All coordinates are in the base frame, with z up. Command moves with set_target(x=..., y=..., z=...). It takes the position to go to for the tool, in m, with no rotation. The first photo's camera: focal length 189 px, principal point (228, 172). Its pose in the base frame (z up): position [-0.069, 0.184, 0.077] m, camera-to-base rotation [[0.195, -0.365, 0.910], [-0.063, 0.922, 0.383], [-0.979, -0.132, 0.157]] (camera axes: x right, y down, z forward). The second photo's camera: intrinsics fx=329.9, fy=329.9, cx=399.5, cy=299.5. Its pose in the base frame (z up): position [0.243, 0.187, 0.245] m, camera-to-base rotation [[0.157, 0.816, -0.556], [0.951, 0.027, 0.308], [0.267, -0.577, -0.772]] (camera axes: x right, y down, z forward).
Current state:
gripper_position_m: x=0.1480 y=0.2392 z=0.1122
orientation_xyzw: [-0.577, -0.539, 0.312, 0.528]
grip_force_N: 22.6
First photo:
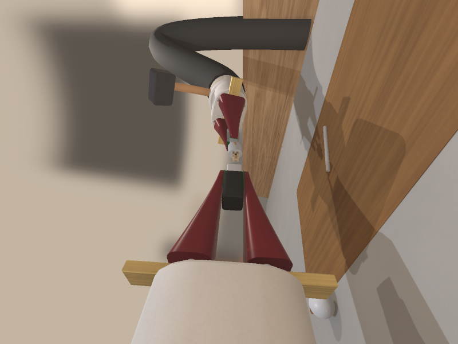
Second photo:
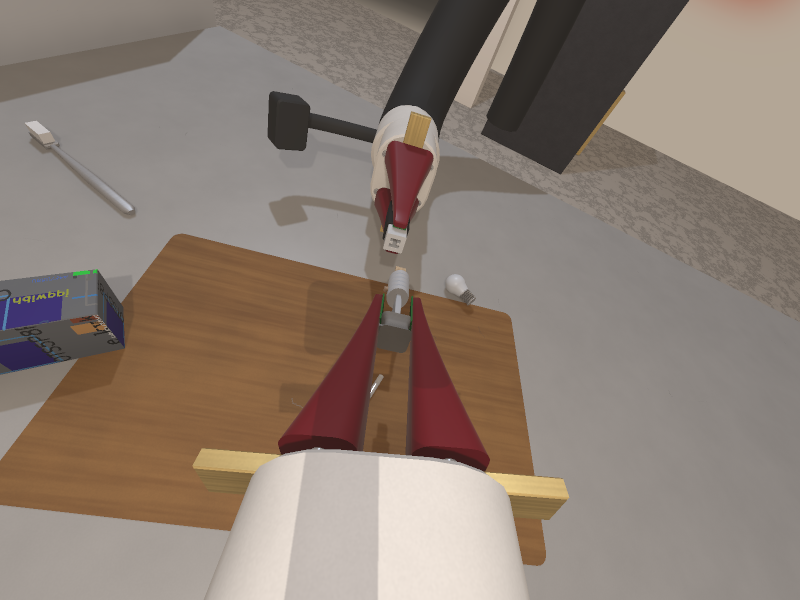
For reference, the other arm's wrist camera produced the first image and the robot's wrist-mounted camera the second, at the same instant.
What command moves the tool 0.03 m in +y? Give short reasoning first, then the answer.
Now at x=0.1480 y=0.2392 z=0.1122
Move by x=0.0000 y=0.0300 z=0.0000
x: 0.1480 + 0.0000 = 0.1480
y: 0.2392 + 0.0300 = 0.2692
z: 0.1122 + 0.0000 = 0.1122
Answer: set_target(x=0.1480, y=0.2692, z=0.1122)

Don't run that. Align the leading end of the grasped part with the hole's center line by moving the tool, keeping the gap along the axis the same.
set_target(x=0.1465, y=0.2342, z=0.1132)
